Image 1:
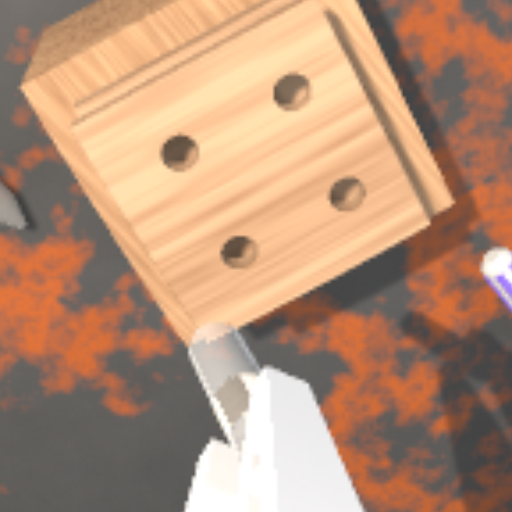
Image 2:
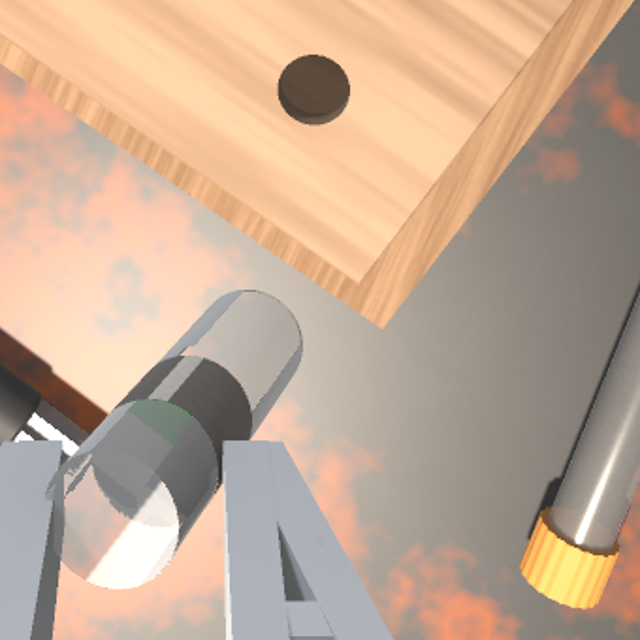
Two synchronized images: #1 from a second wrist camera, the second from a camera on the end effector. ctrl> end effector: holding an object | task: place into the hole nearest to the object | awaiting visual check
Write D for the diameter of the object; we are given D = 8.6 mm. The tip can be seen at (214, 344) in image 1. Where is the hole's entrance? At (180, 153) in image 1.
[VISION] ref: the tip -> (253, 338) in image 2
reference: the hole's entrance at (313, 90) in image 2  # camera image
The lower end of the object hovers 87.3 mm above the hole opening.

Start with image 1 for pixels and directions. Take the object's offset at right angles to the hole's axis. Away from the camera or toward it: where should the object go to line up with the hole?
Toward it

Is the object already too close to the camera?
No

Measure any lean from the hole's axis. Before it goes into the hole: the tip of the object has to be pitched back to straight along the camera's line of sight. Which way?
Toward the lens

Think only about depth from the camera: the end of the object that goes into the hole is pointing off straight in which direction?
Away from the camera
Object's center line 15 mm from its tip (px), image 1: (237, 389)
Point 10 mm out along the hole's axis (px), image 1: (182, 168)
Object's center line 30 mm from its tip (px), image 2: (143, 477)
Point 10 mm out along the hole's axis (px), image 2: (309, 109)
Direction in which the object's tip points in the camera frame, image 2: [0.27, -0.09, 0.96]
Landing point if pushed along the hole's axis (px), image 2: (313, 81)
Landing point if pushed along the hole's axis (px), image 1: (184, 155)

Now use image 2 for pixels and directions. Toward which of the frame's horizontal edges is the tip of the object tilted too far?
Toward the bottom edge

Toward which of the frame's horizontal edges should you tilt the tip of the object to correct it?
Toward the top edge
